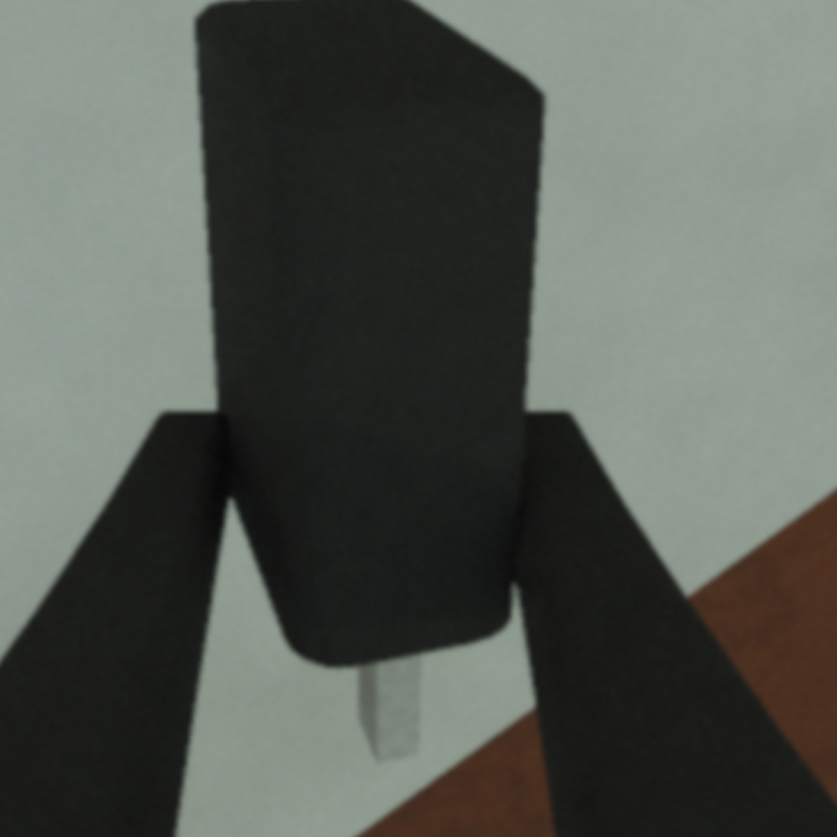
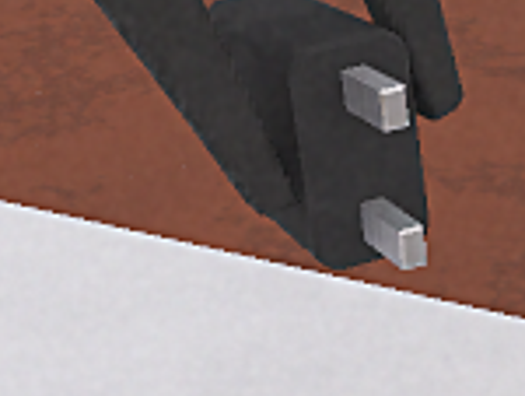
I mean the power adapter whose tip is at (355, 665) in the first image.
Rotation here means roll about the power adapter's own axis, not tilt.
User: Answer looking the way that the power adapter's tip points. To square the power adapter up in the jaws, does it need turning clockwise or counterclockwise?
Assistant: clockwise
